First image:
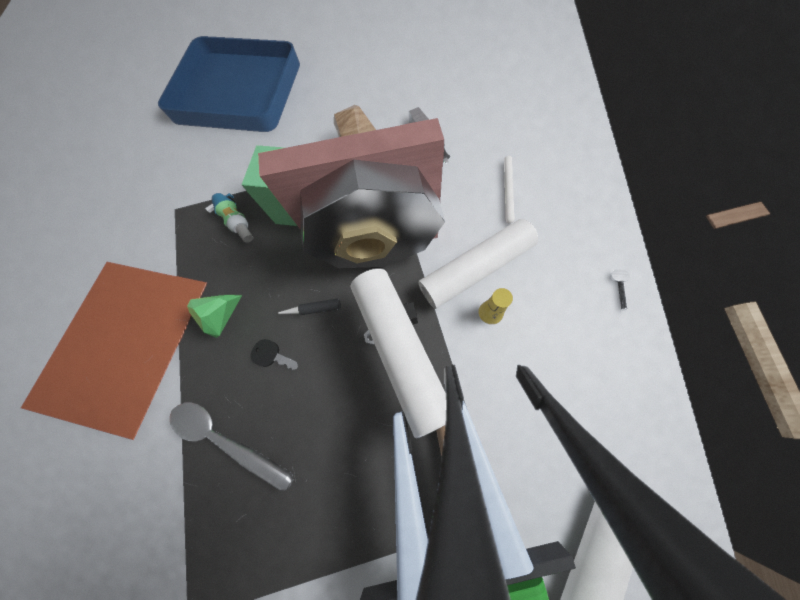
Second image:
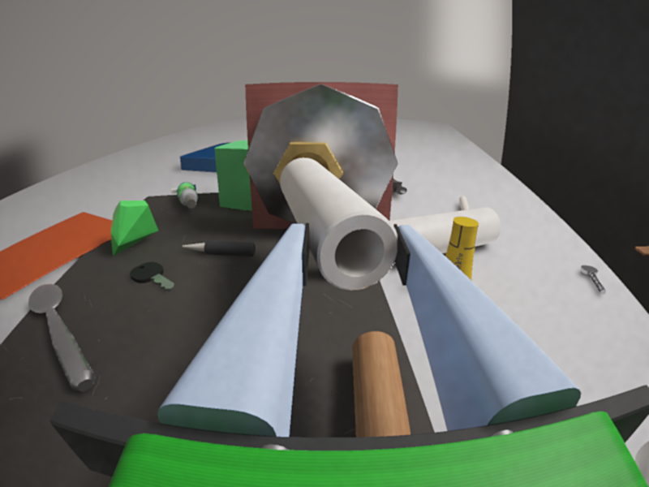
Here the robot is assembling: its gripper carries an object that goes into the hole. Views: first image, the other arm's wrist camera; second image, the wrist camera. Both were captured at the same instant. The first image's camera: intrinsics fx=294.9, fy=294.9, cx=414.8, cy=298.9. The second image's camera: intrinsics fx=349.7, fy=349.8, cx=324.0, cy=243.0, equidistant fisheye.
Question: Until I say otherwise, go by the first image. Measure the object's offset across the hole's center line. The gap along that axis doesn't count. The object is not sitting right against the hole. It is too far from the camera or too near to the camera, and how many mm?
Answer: Too near to the camera, by 2.2 mm.
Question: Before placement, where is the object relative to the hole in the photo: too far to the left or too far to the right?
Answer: It's too far to the left.
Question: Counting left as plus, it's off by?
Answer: 2.0 mm
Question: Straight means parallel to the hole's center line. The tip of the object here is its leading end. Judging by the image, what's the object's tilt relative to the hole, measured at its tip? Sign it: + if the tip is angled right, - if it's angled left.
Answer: -13°
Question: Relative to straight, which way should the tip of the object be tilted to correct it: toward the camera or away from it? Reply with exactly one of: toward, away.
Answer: toward
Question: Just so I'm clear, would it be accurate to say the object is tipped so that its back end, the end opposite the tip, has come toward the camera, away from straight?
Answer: Yes
